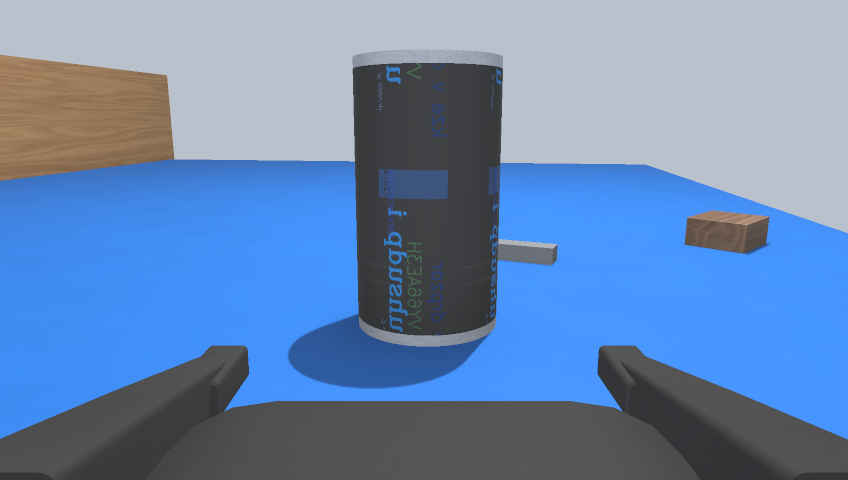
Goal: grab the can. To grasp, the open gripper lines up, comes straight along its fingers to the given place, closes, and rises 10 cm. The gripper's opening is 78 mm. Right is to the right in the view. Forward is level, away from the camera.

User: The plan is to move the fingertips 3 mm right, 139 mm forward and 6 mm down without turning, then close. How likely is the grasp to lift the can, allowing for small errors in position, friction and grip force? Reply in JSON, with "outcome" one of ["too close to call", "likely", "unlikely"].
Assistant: {"outcome": "likely"}
